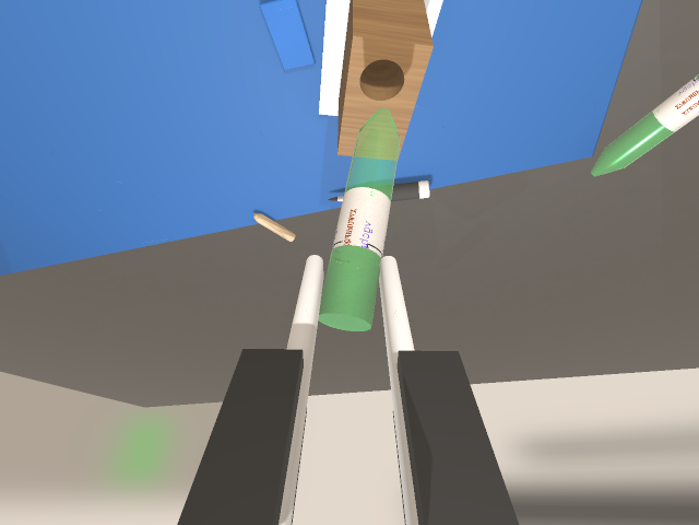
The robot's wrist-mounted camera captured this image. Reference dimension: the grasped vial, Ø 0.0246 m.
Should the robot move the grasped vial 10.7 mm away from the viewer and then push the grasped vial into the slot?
No. That move goes the wrong way. Tilt the grasped vial's rear end 10.9° to the right and 4.2° toward the viewer, pivoting on its tip. Shift the grasped vial 10.7 mm toward the viewer. Then slide it straight in.
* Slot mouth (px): (382, 81)
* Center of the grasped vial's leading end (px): (384, 111)
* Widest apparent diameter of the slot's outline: 45 px
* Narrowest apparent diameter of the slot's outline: 40 px
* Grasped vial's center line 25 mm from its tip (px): (377, 143)
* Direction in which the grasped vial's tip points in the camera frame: [0.17, -0.89, 0.42]
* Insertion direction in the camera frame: [0.00, -0.85, 0.52]
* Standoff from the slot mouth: 12.9 mm
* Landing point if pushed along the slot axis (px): (382, 97)
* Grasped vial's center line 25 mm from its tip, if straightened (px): (386, 140)
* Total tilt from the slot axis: 11.7°
